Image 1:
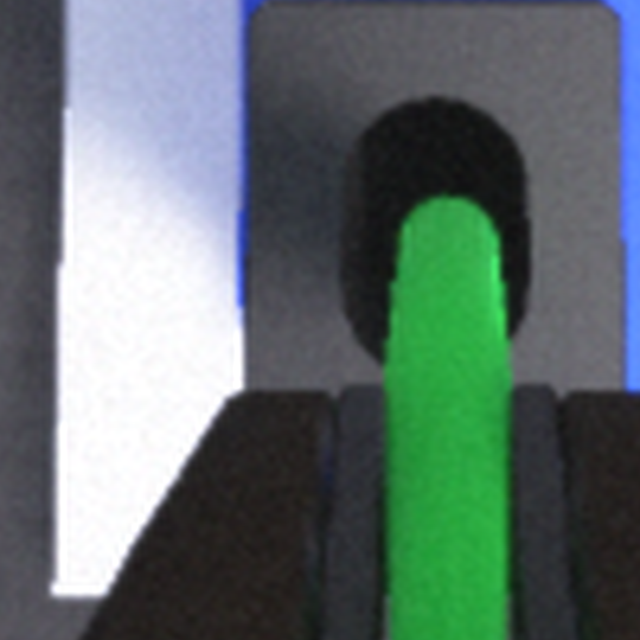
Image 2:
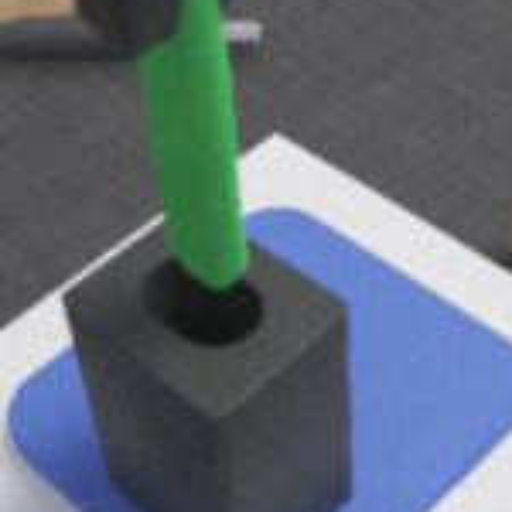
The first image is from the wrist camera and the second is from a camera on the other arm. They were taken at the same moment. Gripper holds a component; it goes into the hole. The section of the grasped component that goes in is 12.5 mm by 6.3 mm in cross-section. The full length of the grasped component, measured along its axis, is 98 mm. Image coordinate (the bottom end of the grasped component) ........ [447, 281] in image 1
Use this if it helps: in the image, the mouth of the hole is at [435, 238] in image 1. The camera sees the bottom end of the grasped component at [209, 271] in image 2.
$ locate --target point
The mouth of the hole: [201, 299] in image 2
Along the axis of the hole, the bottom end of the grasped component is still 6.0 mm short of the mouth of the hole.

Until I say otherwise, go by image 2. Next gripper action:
It's lined up and straight, so slide it straight in.
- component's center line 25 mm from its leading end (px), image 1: [447, 389]
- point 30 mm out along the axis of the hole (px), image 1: [431, 352]
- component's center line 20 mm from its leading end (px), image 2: [195, 159]
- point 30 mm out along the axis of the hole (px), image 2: [177, 132]
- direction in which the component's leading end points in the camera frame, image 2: [0.01, 0.67, 0.74]
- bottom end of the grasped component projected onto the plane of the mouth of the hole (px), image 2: [213, 301]
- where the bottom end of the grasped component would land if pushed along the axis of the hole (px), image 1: [447, 261]
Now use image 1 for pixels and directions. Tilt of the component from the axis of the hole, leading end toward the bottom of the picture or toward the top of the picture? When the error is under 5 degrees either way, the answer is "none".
none
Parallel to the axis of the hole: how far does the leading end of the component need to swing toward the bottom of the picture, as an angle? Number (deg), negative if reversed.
0.2
